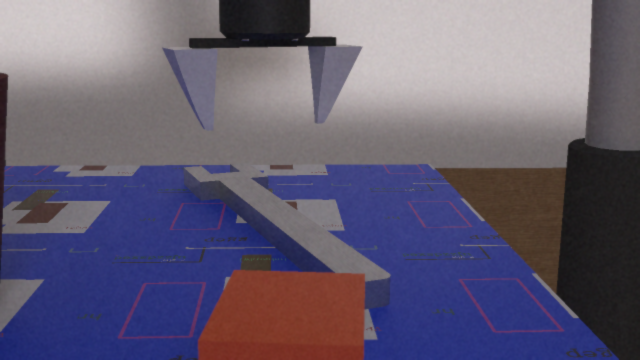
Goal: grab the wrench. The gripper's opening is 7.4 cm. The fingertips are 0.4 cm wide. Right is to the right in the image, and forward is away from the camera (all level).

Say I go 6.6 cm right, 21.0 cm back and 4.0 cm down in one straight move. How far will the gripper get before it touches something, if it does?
All the way
